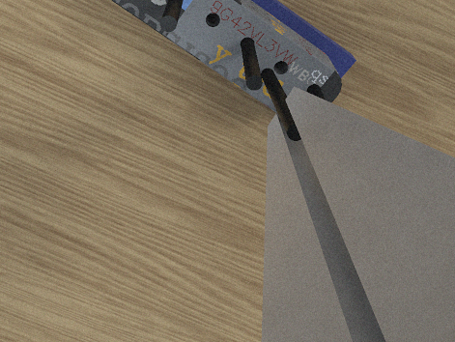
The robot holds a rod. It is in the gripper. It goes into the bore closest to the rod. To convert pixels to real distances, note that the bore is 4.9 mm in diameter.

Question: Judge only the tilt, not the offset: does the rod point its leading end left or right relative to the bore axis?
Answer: left

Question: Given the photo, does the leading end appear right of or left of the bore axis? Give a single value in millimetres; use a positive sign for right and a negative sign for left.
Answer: -5.1

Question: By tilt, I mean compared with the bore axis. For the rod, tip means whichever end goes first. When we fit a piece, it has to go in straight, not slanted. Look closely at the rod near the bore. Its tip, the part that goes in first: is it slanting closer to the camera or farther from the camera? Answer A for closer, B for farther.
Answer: B

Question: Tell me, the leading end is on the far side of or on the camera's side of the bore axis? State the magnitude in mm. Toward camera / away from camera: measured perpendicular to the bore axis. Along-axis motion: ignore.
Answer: far side, 0.4 mm

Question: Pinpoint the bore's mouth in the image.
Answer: (281, 67)

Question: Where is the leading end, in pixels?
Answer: (267, 74)

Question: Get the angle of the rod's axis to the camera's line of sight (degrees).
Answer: 17°

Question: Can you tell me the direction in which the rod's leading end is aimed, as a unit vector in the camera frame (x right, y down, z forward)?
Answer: [0.00, -0.26, 0.97]

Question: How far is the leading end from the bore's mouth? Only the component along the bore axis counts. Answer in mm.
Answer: 1.6 mm

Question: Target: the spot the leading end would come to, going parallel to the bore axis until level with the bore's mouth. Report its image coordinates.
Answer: (267, 72)

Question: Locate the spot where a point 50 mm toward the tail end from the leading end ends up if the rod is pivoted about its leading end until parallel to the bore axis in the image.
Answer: (283, 139)
